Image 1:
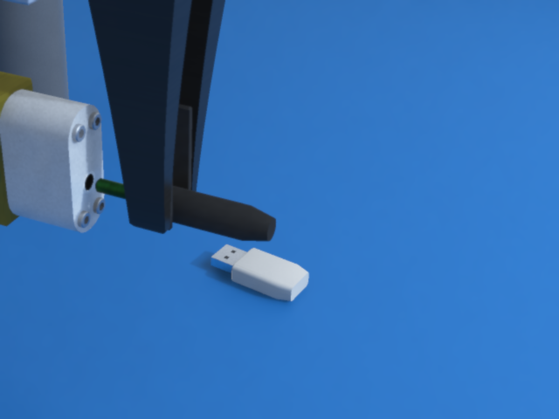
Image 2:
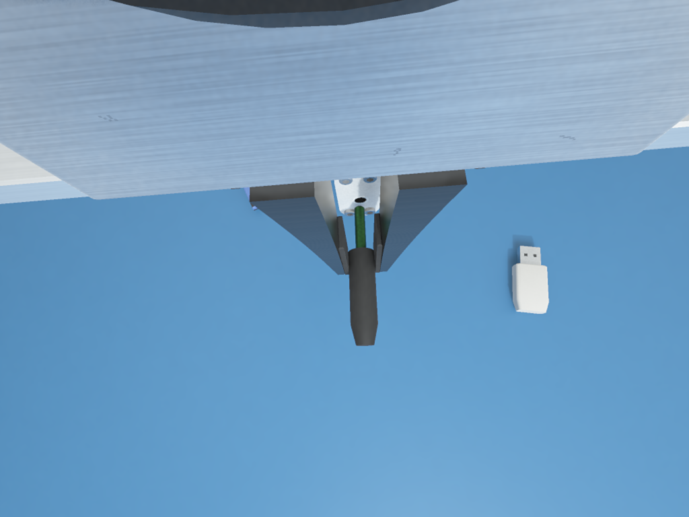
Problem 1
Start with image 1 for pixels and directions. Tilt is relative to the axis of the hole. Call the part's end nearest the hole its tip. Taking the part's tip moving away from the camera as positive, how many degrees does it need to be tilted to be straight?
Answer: -2°
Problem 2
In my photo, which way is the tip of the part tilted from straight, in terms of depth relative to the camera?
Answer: Away from the camera
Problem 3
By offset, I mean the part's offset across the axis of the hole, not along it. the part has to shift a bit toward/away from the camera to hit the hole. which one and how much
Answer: away, 0.7 mm
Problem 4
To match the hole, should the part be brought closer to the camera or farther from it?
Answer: Farther
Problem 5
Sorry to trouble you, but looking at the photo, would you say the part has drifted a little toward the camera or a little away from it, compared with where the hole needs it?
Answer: toward
